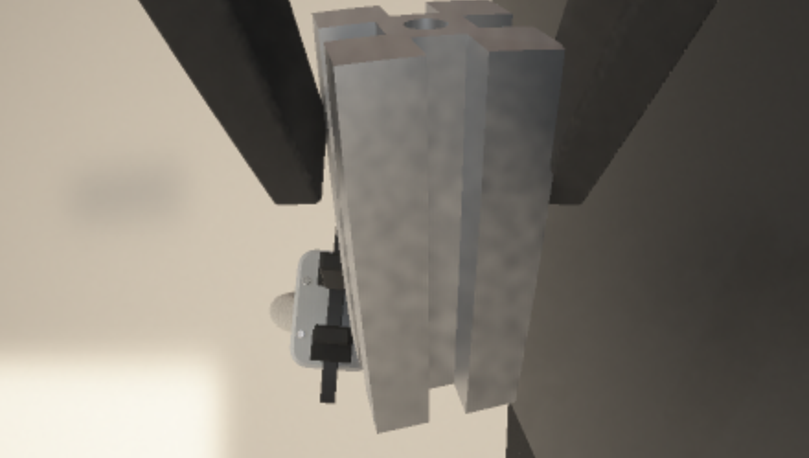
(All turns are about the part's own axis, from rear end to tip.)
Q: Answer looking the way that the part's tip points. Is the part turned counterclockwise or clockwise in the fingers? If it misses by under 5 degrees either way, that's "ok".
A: Counterclockwise
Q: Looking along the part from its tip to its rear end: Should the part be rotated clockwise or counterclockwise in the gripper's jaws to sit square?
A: Counterclockwise
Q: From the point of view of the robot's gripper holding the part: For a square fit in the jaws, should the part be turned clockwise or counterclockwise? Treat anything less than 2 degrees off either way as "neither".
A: Clockwise
